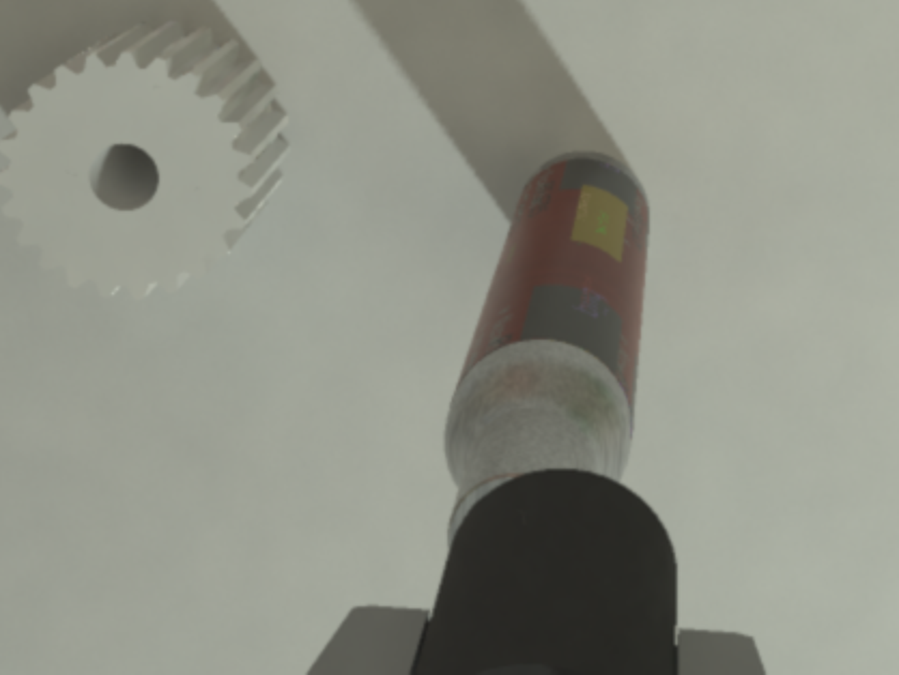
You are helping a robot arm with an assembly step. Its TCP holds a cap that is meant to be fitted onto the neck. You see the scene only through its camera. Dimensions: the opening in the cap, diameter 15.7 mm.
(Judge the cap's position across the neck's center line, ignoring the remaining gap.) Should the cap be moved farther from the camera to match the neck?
Yes
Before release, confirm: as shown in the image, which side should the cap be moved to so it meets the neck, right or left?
Left
